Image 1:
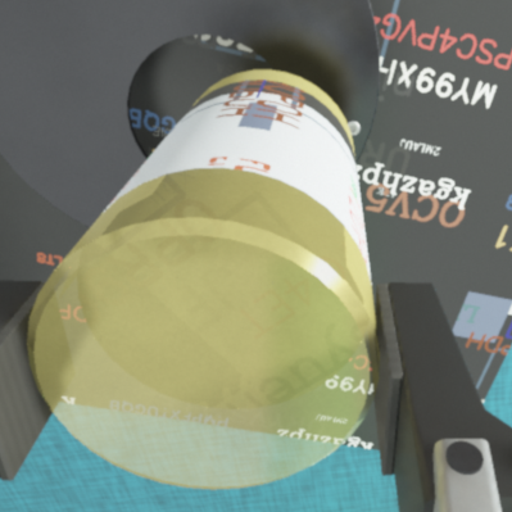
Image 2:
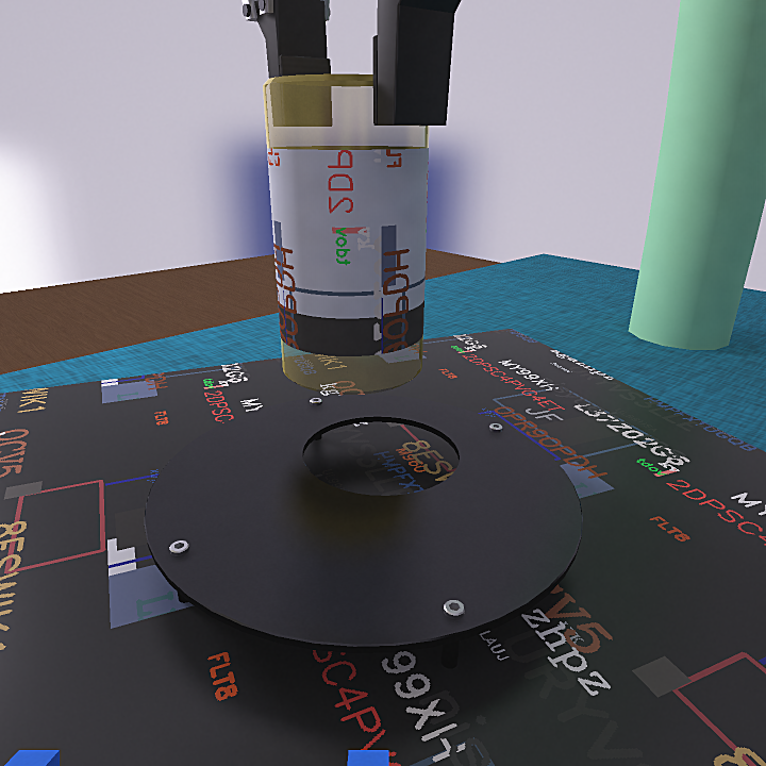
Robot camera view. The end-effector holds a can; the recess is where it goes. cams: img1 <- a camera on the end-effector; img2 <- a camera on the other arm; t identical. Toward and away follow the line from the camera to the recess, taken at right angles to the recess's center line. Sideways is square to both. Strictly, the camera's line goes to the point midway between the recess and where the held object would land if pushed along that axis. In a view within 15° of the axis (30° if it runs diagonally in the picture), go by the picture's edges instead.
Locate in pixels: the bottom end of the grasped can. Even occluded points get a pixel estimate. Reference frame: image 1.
(269, 154)
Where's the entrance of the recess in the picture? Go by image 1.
(211, 120)
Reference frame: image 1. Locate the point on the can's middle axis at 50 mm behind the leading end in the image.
(251, 216)
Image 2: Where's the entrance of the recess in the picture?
(381, 451)
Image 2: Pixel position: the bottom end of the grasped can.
(352, 368)
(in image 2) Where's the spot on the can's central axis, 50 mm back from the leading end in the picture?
(350, 255)
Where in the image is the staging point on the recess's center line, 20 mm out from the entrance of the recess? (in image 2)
(382, 409)
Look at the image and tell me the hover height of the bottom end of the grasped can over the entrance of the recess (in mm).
29 mm
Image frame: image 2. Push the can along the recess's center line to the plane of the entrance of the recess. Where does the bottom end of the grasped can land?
(352, 426)
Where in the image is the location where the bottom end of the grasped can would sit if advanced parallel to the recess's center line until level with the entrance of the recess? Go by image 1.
(276, 128)
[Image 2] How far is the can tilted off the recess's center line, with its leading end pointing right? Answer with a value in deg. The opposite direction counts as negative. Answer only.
1
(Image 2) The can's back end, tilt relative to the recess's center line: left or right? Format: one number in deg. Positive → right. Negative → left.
-1
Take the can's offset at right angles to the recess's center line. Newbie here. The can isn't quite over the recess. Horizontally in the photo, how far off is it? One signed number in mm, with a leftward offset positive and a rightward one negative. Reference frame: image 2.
+13 mm
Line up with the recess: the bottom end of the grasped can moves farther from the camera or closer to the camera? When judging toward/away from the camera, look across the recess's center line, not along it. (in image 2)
closer
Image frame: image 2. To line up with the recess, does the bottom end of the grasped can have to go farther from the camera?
no
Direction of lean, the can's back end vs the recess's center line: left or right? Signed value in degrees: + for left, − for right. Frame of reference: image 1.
0
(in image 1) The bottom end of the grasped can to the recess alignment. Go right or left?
left
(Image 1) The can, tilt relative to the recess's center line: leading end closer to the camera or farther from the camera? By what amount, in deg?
farther, 1°
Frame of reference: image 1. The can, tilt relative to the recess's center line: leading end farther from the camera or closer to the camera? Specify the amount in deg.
farther, 1°
